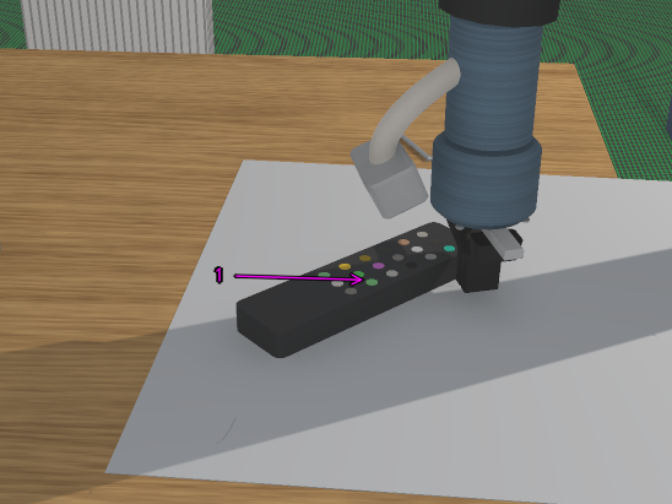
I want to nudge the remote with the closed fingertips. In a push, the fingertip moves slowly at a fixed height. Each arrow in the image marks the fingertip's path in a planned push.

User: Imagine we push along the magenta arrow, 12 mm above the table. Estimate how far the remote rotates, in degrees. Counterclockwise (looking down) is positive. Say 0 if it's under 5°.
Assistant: 14
